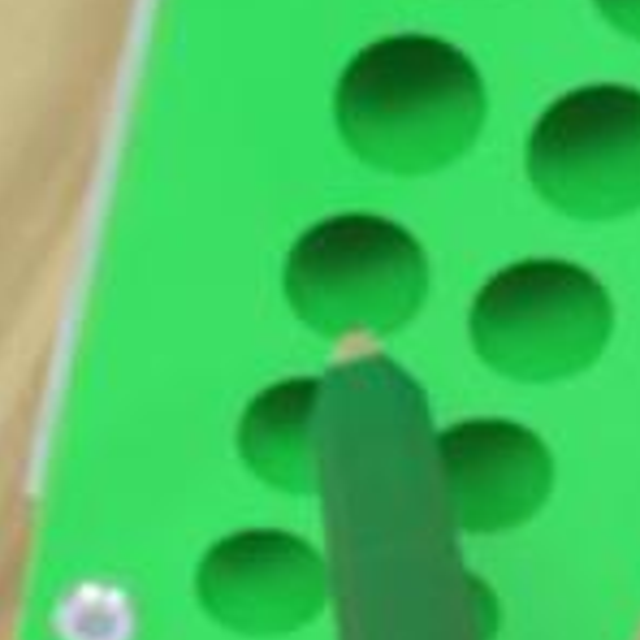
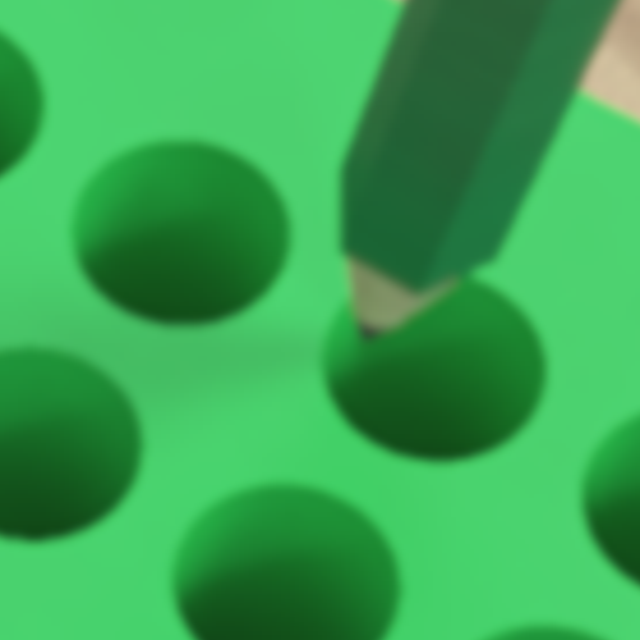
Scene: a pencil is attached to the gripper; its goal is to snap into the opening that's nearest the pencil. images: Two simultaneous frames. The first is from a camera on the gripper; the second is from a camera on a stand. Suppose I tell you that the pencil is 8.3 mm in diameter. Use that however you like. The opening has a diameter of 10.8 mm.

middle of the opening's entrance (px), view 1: [356, 278]
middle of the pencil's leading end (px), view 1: [354, 328]
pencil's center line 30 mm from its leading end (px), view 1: [390, 536]
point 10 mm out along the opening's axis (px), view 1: [359, 348]
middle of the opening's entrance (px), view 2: [433, 365]
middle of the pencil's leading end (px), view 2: [367, 332]
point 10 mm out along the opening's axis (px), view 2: [465, 256]
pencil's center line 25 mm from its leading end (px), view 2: [479, 72]
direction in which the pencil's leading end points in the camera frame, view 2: [0.00, 0.32, 0.95]
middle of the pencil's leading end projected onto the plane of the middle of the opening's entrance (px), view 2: [364, 344]
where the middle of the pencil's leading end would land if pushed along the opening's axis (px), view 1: [354, 320]
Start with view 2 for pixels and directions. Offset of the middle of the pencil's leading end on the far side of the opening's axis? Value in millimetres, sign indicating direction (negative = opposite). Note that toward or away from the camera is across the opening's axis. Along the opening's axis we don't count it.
0.2
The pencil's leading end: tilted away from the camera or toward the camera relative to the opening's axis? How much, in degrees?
away, 3 degrees
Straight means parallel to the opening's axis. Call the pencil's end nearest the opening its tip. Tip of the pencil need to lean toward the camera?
Yes
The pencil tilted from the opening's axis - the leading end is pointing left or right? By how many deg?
left, 4 degrees
